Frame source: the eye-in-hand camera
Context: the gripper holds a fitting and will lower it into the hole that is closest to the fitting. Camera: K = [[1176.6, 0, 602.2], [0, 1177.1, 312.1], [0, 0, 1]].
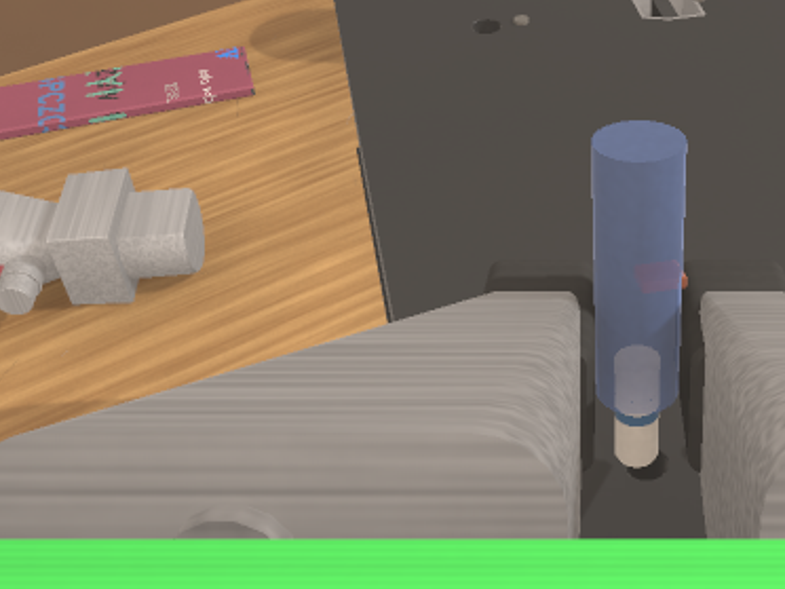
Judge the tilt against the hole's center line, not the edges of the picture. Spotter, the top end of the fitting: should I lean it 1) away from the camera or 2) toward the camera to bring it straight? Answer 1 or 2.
2
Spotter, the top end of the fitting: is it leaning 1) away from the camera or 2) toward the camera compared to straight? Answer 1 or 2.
1
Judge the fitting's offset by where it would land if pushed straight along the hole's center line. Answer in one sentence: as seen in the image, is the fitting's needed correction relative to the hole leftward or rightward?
Its needed correction is rightward.
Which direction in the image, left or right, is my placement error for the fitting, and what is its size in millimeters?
Left, 1 mm
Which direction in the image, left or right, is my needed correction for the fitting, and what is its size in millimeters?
Right, 1 mm
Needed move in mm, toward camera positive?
-3 mm
